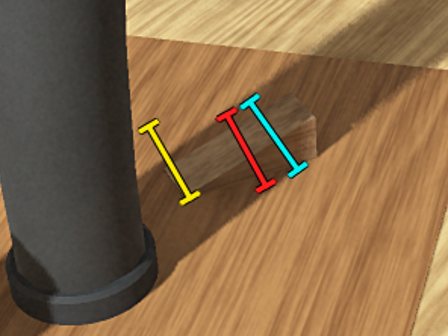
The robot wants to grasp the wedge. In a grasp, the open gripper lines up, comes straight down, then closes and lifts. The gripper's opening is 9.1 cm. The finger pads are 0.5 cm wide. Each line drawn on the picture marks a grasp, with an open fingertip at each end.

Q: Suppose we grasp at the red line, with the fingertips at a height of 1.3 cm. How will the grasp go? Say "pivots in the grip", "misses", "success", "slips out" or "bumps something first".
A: success
